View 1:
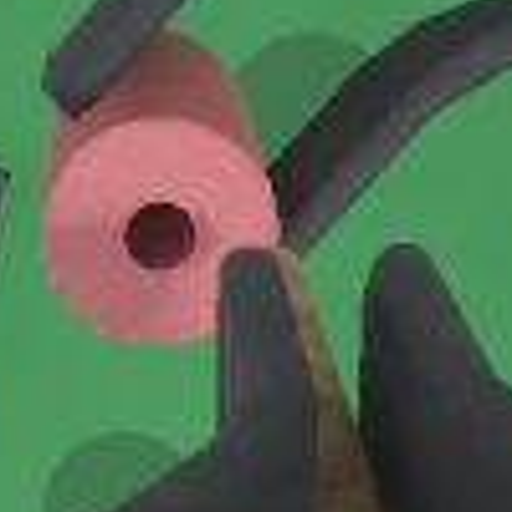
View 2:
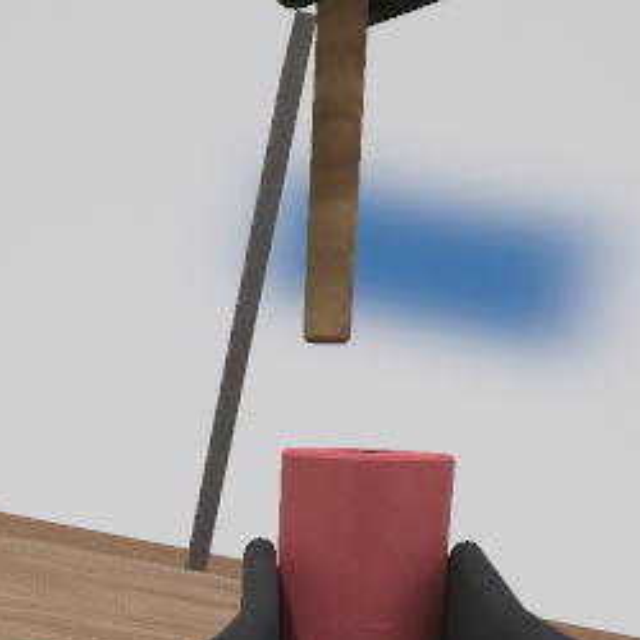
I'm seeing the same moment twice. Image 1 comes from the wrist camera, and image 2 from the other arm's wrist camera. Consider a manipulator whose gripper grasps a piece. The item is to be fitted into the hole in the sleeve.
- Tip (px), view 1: (270, 273)
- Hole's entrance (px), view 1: (159, 236)
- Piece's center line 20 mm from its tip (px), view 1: (302, 391)
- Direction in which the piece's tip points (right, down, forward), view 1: [0.00, -0.41, 0.91]
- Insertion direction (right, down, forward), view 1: [0.01, -0.41, 0.91]
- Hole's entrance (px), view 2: (367, 451)
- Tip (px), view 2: (326, 342)
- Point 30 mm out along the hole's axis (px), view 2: (388, 103)
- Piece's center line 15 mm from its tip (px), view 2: (335, 155)
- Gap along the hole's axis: 9.4 mm
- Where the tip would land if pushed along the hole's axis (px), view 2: (321, 452)
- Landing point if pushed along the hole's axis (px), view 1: (259, 230)
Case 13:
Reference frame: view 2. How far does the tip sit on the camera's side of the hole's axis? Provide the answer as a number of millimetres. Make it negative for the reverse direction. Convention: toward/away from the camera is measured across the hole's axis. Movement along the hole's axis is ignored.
5.3
